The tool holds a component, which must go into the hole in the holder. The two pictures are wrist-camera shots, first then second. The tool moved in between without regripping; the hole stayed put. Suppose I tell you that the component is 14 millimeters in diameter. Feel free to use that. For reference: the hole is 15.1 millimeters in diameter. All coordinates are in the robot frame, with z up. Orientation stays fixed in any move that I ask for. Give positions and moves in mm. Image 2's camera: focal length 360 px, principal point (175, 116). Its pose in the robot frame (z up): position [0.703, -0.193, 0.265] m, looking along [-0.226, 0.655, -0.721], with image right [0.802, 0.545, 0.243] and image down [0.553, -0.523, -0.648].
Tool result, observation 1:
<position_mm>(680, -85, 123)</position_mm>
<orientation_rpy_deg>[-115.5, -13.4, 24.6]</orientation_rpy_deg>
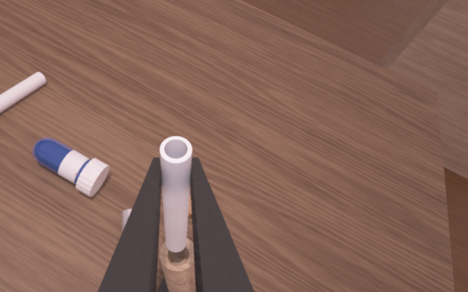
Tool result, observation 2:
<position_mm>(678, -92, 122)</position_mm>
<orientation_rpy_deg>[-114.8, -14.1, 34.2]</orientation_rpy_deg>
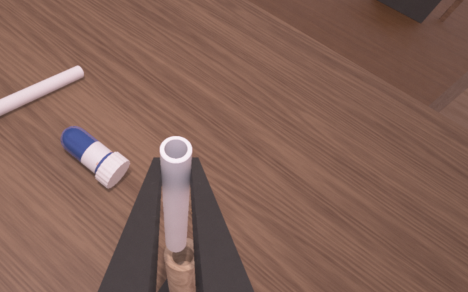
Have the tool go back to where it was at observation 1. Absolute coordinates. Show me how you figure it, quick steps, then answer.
Now at (678, -92, 122)
Move by (2, 7, 1)
x: 678 + 2 = 680
y: -92 + 7 = -85
z: 122 + 1 = 123
Answer: (680, -85, 123)
